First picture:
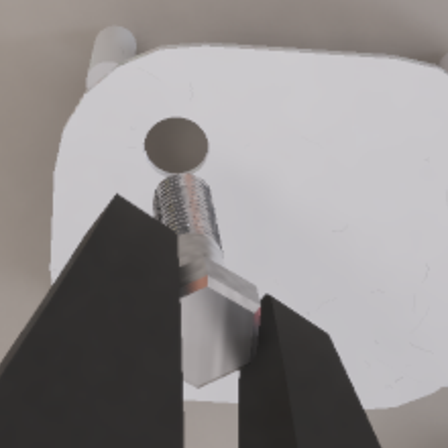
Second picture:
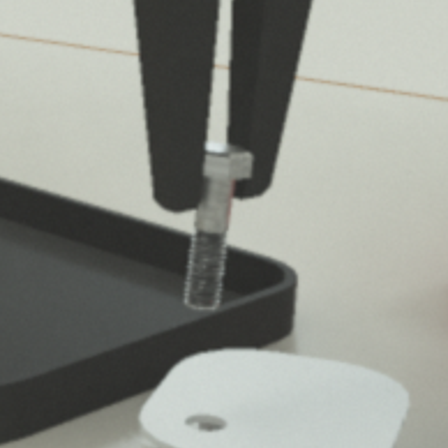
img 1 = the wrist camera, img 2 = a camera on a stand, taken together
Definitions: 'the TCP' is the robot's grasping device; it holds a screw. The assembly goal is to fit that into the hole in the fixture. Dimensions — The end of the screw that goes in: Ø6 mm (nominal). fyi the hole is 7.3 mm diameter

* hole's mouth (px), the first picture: [176, 147]
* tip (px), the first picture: [182, 198]
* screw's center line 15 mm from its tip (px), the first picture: [192, 268]
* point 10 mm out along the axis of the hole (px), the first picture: [174, 180]
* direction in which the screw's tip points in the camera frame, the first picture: [-0.08, -0.38, 0.92]
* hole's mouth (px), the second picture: [206, 422]
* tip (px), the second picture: [201, 304]
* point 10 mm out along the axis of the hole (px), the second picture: [209, 368]
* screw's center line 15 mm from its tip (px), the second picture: [212, 219]
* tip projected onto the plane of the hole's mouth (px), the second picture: [193, 419]
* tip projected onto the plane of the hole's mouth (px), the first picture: [184, 128]
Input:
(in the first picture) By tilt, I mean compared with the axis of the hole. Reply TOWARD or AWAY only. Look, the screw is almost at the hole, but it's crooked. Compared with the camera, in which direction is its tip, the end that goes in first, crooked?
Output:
TOWARD
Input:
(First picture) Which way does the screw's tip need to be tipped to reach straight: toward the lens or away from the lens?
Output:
Away from the lens, by 3°.
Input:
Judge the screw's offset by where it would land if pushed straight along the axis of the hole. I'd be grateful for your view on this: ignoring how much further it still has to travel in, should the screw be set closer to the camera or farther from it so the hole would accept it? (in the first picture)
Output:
farther
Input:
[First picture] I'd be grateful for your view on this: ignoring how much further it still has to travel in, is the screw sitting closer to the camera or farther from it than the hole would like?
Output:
closer
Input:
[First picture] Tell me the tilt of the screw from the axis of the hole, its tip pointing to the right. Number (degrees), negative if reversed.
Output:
-4
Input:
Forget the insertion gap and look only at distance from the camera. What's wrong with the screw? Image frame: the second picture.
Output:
Too far from the camera.
